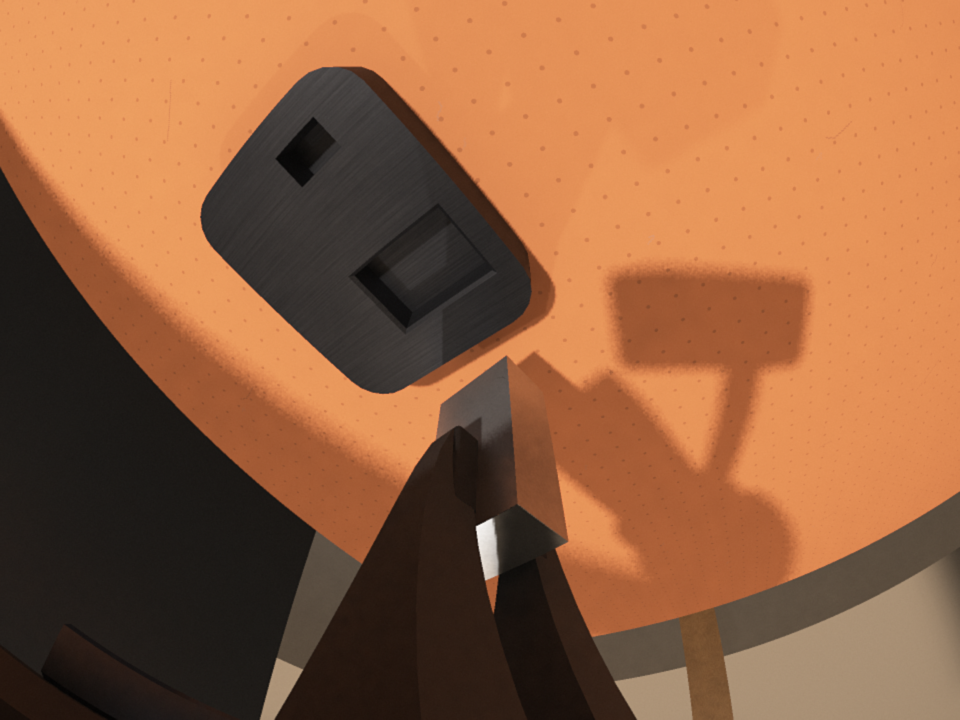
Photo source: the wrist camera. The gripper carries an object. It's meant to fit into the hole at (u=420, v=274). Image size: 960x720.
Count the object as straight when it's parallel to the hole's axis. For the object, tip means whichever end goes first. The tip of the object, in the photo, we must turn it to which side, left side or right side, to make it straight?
right

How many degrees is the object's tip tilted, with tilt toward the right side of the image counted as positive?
-2°

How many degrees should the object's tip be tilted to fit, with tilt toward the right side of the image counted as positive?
2°

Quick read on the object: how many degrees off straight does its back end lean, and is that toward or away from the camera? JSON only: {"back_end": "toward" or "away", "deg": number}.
{"back_end": "toward", "deg": 7}

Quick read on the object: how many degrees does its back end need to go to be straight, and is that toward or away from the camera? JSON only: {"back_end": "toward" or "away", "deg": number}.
{"back_end": "away", "deg": 7}

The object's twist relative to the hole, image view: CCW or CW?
CCW

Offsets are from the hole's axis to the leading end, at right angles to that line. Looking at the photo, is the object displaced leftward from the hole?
No

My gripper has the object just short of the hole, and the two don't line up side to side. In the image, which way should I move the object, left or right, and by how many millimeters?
Left, 26 mm

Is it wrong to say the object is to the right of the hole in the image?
No

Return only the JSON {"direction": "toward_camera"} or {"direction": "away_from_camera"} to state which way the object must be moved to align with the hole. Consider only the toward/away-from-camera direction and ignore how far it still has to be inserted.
{"direction": "toward_camera"}

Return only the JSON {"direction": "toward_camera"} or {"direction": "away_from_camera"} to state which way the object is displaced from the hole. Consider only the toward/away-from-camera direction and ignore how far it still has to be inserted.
{"direction": "away_from_camera"}
